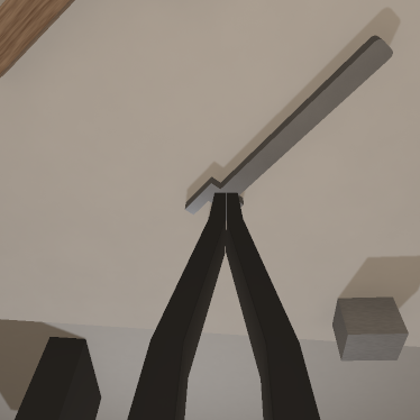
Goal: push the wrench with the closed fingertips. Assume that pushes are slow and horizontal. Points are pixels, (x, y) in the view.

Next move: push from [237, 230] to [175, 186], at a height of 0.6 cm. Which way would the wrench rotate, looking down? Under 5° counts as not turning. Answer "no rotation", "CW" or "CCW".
CW
